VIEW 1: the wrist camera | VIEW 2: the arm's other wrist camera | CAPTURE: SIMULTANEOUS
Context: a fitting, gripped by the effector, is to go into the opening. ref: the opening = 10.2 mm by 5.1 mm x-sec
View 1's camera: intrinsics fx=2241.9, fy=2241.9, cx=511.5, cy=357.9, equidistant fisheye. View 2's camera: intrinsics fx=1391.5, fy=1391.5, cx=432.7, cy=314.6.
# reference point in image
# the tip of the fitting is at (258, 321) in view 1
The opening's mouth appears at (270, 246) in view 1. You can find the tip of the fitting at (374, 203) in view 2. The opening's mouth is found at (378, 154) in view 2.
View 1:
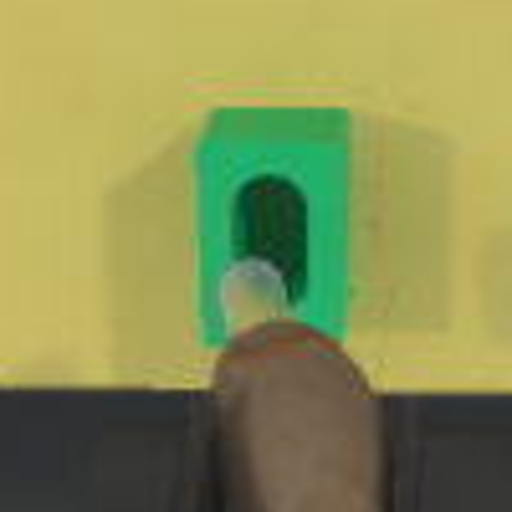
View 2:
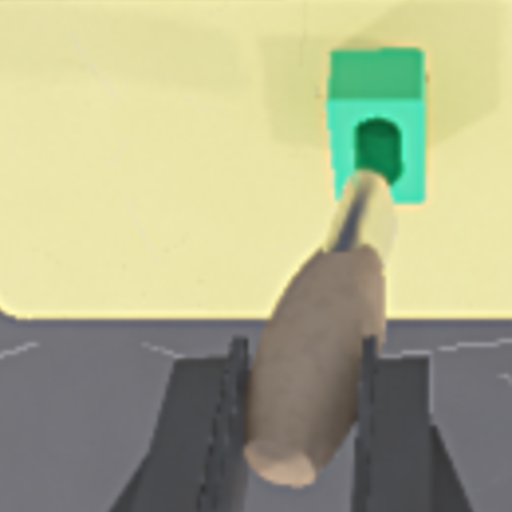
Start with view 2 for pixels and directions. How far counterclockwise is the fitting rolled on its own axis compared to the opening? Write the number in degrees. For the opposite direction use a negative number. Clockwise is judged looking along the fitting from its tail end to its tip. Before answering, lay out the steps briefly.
Across its tip, its midline runs from (355, 202) to (392, 203)
Matched to the opening, that would run from (355, 200) to (393, 206)
So it's rolled about 11° counterclockwise
Final answer: 11
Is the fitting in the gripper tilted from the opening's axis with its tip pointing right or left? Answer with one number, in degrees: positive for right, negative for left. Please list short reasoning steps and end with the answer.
Tip at (374, 203)
30 mm back along its center line: (285, 446)
If it were straight, that would be at (362, 454)
The difference has a component of 77.0 px left
At about 11.56 px/mm, that's 77.0 / 11.56 = 6.7 mm
Its tail end leans asin(6.7 / 30) = 13° that way, so its tip points right
Final answer: 13
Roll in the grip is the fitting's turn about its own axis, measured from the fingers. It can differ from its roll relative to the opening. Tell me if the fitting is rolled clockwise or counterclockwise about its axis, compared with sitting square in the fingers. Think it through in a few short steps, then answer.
Across its tip, its midline runs from (355, 202) to (392, 203)
Square in the fingers, that would run from (355, 200) to (393, 206)
So it's rolled about 11° counterclockwise
Final answer: counterclockwise
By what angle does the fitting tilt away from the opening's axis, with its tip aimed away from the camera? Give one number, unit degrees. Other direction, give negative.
-1
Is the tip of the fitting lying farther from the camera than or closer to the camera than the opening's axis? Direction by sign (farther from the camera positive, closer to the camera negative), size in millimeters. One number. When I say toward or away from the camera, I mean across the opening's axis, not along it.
-1.9
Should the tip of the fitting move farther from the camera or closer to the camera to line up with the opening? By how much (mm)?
farther, 1.9 mm
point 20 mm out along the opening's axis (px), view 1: (239, 362)
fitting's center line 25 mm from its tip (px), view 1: (315, 491)
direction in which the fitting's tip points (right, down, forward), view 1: [-0.23, -0.39, 0.89]
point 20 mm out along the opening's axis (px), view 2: (371, 300)
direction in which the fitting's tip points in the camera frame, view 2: [0.23, -0.75, 0.61]
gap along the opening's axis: 9.0 mm
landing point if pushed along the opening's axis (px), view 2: (377, 141)
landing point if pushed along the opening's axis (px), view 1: (271, 272)
